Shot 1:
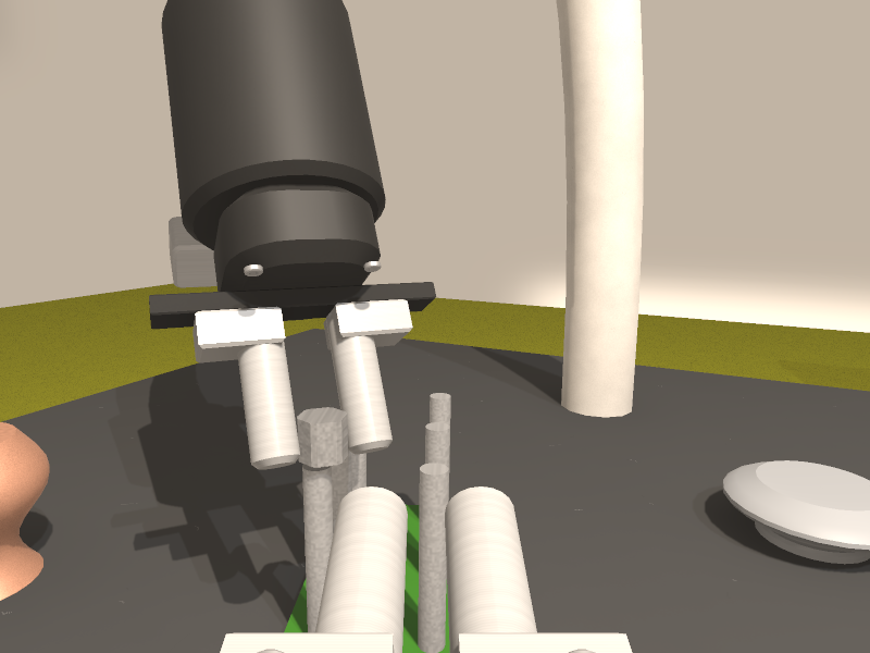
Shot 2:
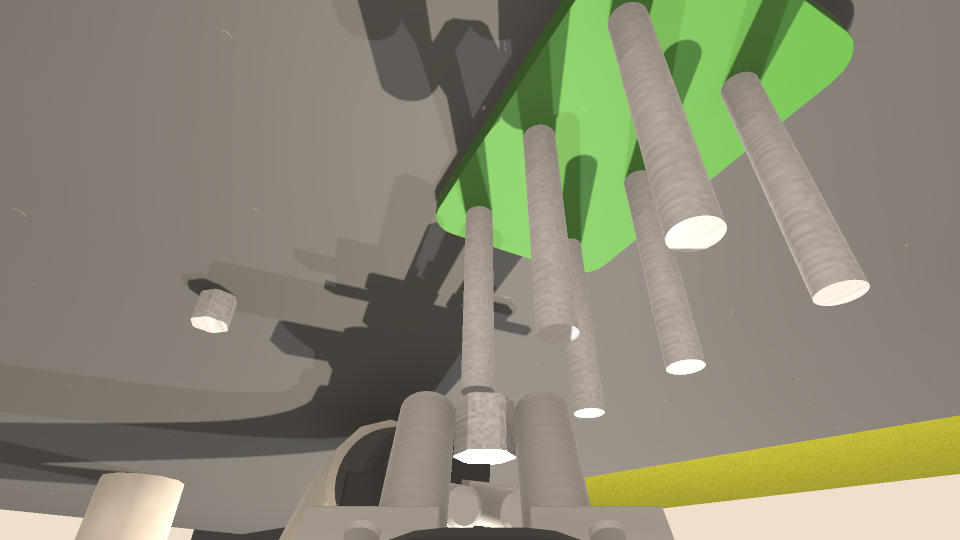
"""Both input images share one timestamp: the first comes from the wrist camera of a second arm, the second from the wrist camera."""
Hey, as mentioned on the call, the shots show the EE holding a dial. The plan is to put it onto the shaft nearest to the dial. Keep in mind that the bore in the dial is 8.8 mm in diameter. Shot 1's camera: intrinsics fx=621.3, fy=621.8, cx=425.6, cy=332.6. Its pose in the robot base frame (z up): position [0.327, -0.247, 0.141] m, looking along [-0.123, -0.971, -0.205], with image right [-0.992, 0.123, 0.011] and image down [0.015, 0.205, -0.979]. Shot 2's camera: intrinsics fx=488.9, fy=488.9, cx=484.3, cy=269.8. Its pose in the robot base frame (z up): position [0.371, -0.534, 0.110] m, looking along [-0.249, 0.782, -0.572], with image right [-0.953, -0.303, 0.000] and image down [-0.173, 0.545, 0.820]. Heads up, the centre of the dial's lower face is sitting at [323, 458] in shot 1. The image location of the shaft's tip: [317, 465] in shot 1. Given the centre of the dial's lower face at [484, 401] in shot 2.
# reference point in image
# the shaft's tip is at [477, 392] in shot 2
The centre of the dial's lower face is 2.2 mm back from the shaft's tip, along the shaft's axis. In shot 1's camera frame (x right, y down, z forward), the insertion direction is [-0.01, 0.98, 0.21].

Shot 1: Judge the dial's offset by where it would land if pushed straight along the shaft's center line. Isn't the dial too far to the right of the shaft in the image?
Yes
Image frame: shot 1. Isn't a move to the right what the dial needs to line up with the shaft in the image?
No
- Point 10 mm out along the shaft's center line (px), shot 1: [316, 433]
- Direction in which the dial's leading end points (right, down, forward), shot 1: [-0.01, 0.98, 0.21]
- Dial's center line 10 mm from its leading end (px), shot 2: [484, 442]
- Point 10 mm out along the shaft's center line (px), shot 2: [477, 432]
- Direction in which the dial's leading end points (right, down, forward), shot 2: [0.00, -0.82, 0.57]
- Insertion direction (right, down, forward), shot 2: [0.00, -0.82, 0.57]
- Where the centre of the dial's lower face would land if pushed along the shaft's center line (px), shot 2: [484, 393]
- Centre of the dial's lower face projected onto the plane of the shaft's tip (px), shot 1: [323, 465]
